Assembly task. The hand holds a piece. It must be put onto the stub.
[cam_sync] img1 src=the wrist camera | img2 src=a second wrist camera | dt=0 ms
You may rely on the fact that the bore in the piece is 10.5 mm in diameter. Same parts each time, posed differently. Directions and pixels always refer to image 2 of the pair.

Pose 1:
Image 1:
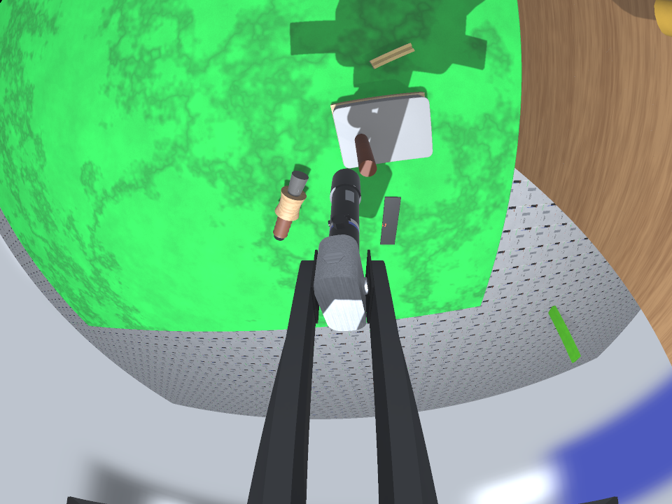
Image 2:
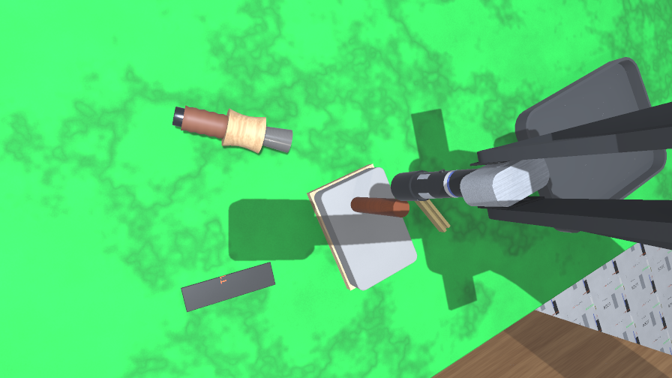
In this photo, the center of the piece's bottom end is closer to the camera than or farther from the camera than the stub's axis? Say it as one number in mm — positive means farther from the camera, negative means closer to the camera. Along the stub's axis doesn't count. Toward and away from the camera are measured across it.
-5.8
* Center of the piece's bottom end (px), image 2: (403, 186)
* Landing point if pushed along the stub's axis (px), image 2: (392, 187)

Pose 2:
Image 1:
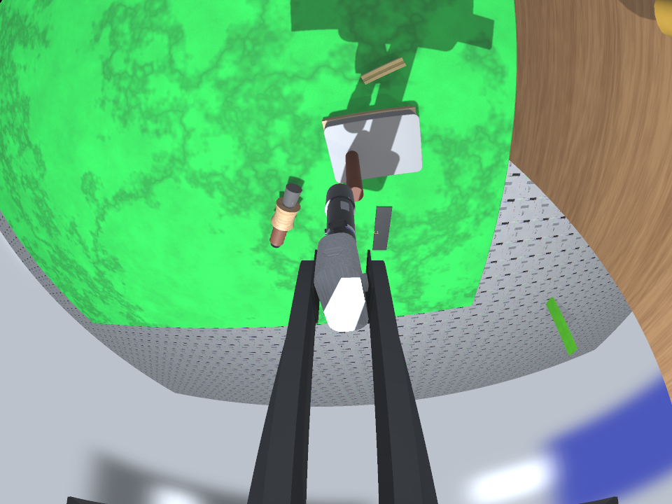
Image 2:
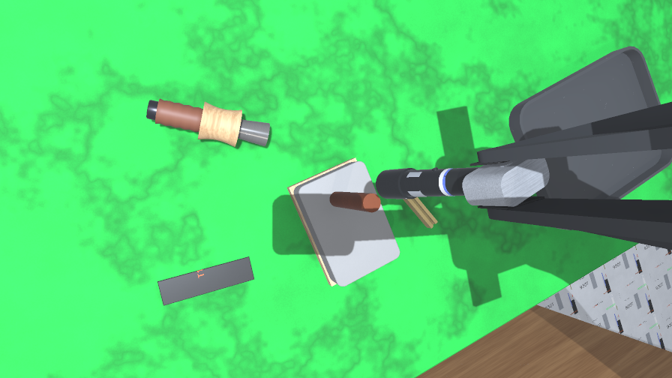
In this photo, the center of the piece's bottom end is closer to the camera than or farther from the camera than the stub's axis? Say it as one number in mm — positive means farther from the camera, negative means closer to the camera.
3.2
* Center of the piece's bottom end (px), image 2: (387, 184)
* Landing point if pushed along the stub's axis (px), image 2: (378, 184)
